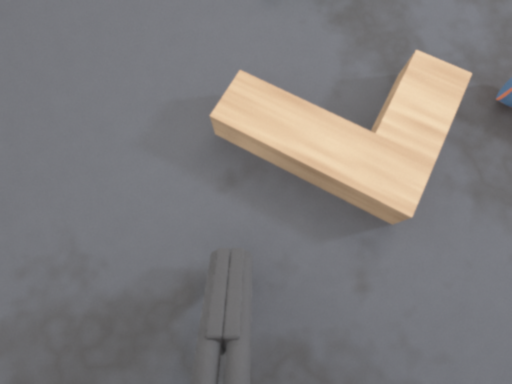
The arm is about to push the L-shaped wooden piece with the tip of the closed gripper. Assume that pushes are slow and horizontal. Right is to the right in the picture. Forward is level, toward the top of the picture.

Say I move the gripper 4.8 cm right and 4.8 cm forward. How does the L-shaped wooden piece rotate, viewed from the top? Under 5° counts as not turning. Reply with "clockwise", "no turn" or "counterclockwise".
no turn
